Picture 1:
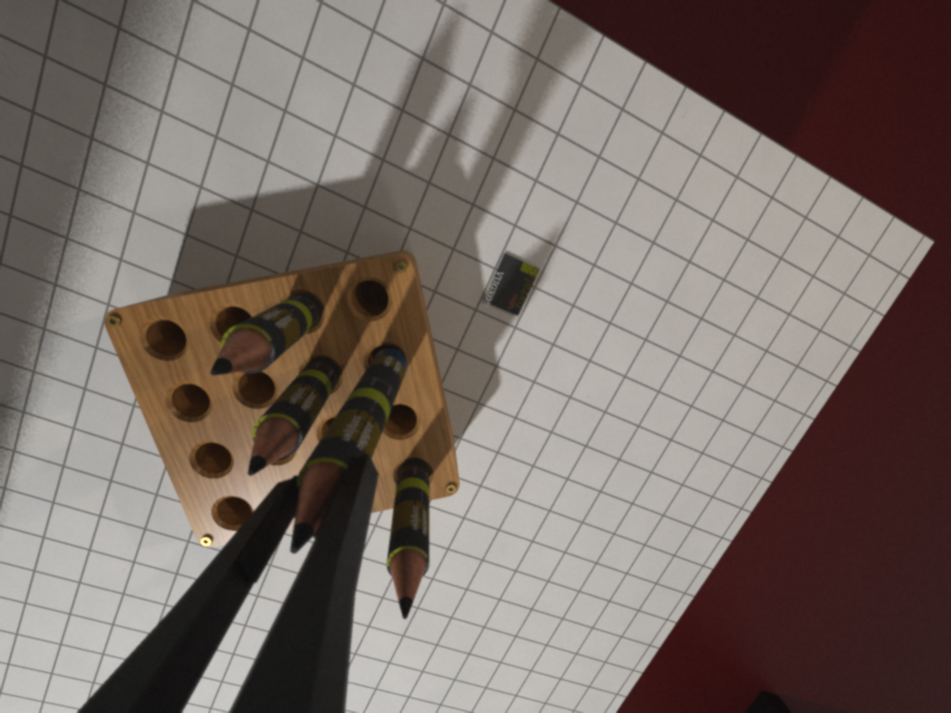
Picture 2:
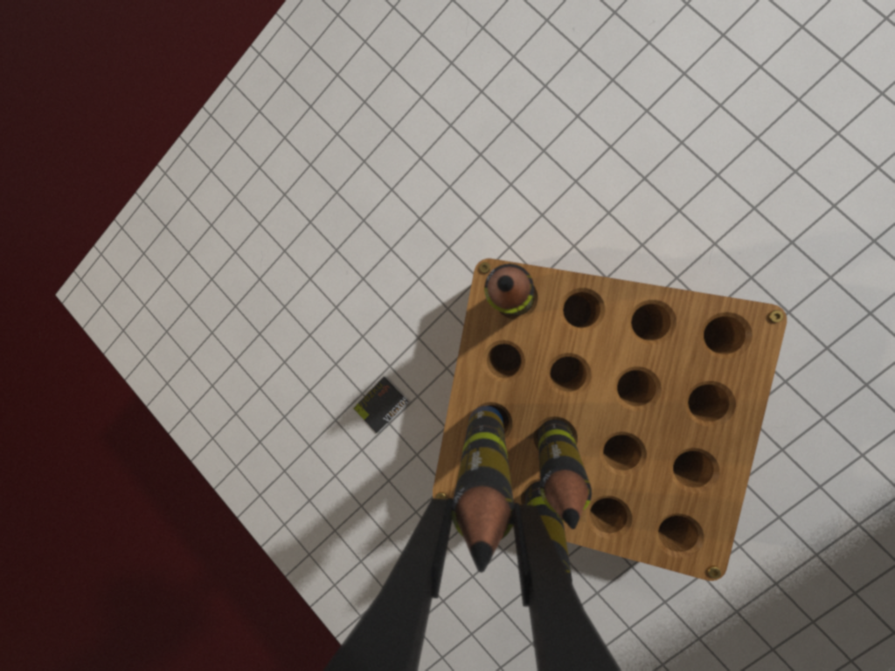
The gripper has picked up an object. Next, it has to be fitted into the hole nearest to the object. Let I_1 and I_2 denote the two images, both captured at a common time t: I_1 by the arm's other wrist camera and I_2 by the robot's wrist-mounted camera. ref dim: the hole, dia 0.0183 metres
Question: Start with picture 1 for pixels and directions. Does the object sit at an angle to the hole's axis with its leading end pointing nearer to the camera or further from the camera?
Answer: Nearer
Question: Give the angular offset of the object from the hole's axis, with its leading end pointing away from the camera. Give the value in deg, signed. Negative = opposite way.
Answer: -4
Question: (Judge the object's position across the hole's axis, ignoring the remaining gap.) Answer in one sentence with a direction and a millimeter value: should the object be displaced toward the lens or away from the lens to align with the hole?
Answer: It should be displaced 1 mm away from the lens.
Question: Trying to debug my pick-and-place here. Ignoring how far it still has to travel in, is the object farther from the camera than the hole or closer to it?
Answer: Closer
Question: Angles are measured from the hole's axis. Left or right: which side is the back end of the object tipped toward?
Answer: Left
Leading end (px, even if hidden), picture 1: (390, 363)
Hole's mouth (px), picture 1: (385, 362)
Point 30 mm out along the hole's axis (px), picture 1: (379, 381)
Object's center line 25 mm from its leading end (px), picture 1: (381, 381)
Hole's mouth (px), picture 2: (491, 422)
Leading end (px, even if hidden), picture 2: (485, 422)
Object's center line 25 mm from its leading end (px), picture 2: (485, 434)
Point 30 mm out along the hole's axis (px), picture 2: (485, 438)
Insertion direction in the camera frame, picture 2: [0.19, -0.04, 0.98]
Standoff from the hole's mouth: 0.003 m
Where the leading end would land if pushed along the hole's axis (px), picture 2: (486, 420)
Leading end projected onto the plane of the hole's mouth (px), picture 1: (391, 362)
